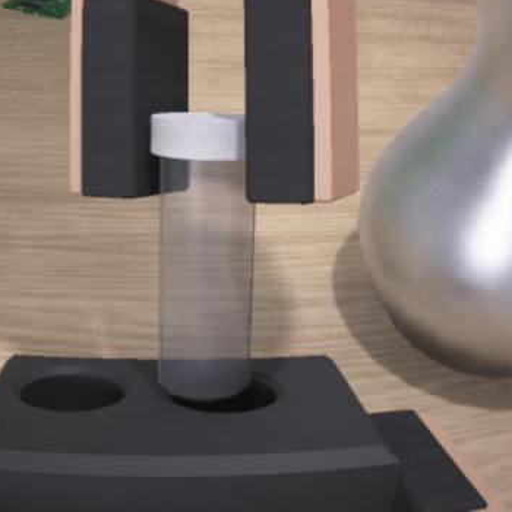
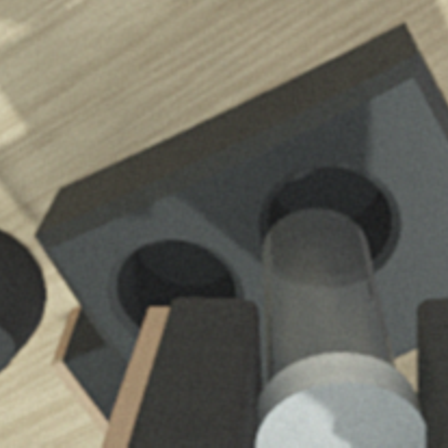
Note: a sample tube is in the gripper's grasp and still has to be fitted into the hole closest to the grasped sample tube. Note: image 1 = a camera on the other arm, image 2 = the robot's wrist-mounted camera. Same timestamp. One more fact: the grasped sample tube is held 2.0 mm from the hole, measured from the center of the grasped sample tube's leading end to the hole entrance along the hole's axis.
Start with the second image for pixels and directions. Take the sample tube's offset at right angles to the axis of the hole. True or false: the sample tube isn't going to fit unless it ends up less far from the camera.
True
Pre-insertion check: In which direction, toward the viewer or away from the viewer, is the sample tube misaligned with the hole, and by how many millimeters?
Away from the viewer, 3.4 mm
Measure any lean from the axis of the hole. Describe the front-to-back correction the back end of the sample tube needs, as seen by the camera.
Leaning toward the camera
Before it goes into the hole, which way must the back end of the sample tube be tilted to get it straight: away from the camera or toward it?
The back end must be tilted 2.5° toward the camera.
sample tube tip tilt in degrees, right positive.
-2.0
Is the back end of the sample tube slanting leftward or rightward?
It slants rightward.
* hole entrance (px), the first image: [223, 388]
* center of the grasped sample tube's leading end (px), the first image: [203, 383]
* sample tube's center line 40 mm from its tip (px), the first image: [208, 170]
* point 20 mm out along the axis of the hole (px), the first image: [224, 287]
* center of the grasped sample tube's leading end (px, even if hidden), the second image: [315, 251]
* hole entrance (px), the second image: [330, 226]
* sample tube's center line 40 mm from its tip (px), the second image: [335, 402]
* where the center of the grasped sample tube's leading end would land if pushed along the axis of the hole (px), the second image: [314, 245]
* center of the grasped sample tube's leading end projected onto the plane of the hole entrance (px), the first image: [203, 392]
